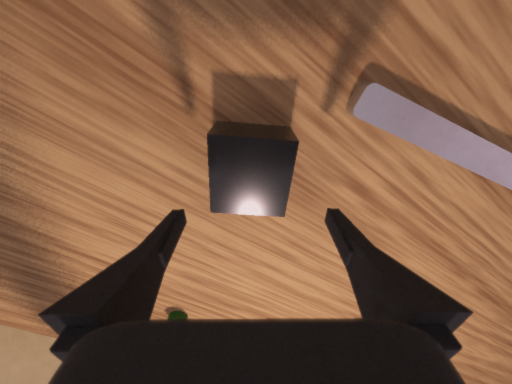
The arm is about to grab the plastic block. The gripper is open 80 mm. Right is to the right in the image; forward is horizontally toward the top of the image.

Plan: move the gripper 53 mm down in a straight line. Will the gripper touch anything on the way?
No.
